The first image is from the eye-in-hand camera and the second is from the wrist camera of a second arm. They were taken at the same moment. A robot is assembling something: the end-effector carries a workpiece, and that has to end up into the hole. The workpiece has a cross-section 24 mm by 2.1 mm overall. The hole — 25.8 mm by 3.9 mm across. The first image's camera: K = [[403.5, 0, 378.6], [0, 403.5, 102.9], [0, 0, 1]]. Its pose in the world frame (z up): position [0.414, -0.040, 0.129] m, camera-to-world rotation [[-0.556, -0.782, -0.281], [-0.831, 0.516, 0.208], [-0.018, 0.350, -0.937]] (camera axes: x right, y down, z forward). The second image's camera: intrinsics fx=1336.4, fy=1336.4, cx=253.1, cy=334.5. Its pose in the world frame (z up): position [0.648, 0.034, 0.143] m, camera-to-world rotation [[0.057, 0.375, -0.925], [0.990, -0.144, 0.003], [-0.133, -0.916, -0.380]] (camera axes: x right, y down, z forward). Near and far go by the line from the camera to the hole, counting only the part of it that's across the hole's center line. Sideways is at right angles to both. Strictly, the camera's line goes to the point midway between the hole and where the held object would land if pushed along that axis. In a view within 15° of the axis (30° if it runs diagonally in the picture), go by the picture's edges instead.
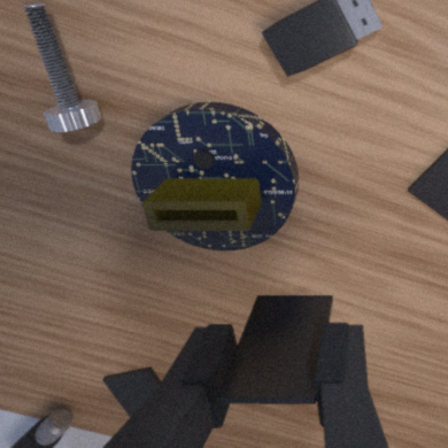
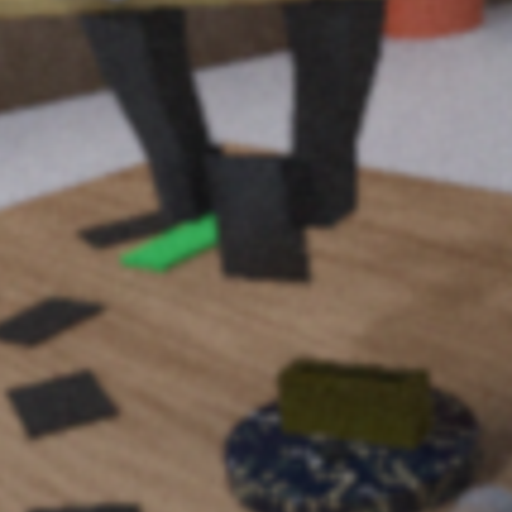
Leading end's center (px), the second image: [267, 281]
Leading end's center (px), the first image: [295, 297]
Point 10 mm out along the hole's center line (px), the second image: [345, 331]
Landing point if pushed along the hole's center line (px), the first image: [302, 272]
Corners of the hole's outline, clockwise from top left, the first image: [155, 211], [235, 211], [236, 221], [158, 221]
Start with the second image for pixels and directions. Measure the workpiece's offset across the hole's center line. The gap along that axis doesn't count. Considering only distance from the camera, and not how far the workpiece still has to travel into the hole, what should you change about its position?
Move it closer to the camera
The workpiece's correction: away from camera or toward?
Toward the camera.
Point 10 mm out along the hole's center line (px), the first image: [181, 237]
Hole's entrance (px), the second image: [350, 373]
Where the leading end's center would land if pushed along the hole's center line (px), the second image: [272, 321]
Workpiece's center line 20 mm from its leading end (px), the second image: [256, 203]
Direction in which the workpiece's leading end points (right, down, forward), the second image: [0.13, 0.91, 0.40]
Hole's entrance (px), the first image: [196, 216]
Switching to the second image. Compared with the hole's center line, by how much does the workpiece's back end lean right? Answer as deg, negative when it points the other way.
0.0
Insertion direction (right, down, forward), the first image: [0.02, -0.35, 0.94]
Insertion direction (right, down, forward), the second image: [0.13, 0.92, 0.38]
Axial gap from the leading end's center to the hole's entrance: 10.5 mm
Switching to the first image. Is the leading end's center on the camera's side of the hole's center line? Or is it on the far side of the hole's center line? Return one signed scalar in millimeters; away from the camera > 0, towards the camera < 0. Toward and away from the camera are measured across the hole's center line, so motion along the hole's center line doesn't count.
5.7
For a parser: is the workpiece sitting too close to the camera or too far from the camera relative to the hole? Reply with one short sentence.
It is too far from the camera.
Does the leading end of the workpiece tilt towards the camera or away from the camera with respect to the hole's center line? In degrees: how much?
0.7° away
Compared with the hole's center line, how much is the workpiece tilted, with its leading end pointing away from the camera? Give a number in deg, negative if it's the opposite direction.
0.7
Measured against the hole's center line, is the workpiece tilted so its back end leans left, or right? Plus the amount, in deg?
1.0° left
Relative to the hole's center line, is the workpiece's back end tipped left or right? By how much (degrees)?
1.0° left
